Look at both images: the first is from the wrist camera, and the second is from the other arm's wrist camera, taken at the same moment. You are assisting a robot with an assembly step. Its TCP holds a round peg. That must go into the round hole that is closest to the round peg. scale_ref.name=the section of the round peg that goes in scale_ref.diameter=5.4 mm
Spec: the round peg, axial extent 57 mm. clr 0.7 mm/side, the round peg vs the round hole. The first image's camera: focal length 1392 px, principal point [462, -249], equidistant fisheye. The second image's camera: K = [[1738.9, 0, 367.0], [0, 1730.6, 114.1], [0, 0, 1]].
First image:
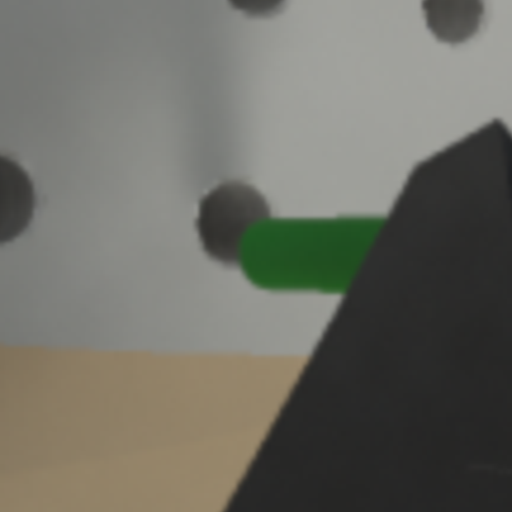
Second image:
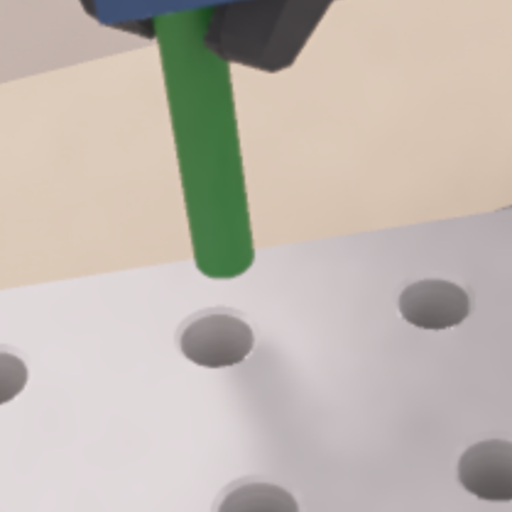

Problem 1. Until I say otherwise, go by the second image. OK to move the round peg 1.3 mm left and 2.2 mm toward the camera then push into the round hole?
No. Swing the round peg's rear end 3.0° right and 4.8° away from the camera, pivoting on its tip. Then make that move, and push it straight in.

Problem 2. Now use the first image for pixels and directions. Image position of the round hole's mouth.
[238, 222]

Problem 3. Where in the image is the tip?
[265, 254]

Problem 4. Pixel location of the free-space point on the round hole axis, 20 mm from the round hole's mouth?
[379, 239]

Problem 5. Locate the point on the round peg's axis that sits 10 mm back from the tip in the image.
[345, 255]

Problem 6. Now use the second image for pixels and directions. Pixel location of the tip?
[225, 260]

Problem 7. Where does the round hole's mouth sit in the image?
[216, 336]

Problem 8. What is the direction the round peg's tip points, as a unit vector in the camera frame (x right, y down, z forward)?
[0.04, 0.72, 0.69]

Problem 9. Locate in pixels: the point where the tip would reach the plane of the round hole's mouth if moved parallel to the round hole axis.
[229, 318]

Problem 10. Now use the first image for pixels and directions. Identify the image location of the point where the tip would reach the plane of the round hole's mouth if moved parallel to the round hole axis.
[219, 246]

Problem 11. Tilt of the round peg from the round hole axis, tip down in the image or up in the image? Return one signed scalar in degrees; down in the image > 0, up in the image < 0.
+4.7
